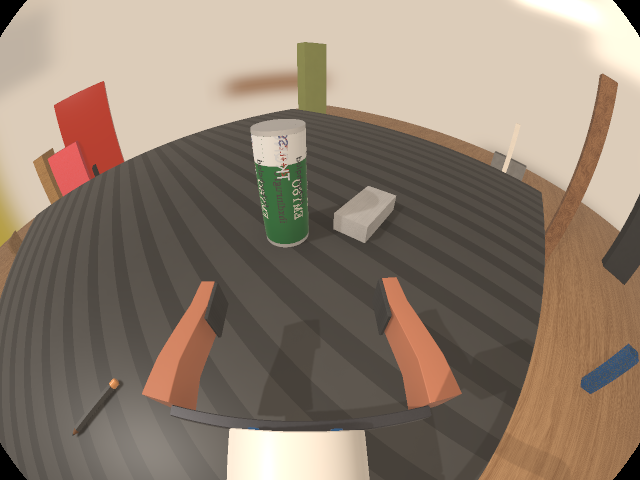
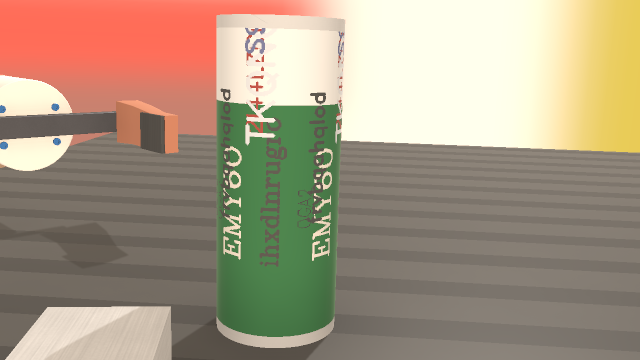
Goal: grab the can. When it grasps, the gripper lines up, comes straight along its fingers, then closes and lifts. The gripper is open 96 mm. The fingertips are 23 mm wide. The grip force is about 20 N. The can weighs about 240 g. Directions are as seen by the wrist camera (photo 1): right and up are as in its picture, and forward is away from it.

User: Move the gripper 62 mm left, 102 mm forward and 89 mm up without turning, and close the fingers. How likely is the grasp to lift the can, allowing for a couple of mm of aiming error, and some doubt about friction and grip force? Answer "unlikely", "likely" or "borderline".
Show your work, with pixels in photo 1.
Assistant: Open fingertips: (209, 191) and (294, 185)
Their height above the table: 68 mm
Way in: a finger hits the can at (292, 184).
Answer: unlikely
